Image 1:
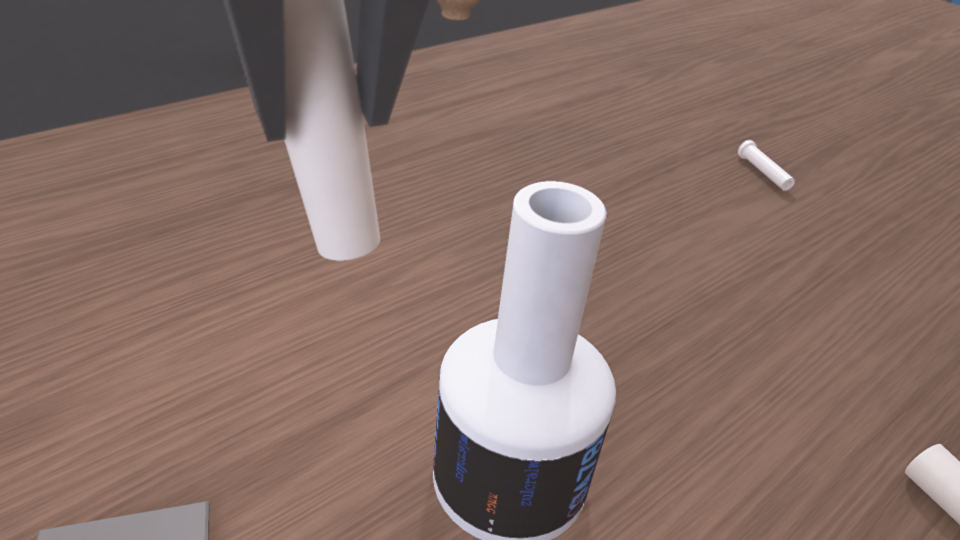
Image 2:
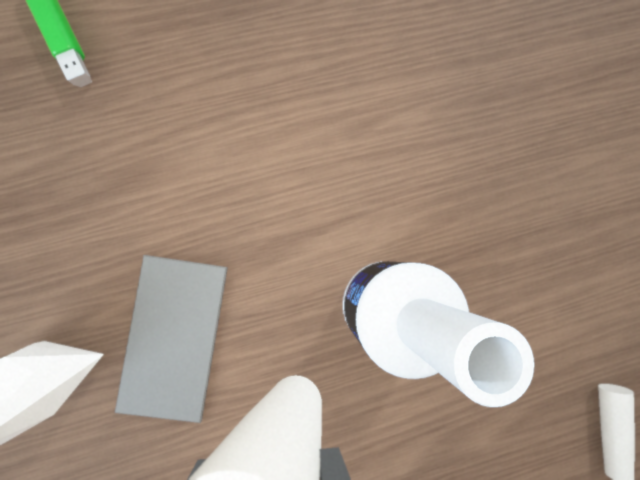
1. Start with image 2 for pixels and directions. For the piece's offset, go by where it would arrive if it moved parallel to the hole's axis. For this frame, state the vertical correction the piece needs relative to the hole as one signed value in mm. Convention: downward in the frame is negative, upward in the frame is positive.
+5.0 mm
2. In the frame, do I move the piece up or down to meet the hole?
up
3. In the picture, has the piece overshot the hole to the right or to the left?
It has overshot to the left.
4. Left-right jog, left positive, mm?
-42.8 mm
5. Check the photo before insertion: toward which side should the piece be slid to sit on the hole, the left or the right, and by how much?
The right, 42.8 mm
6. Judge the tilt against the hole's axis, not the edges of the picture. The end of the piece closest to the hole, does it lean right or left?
It leans right.
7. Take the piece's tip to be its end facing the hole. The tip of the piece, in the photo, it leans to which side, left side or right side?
right
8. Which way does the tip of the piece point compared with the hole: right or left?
Right
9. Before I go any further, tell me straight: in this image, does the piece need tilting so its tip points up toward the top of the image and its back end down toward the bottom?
Yes
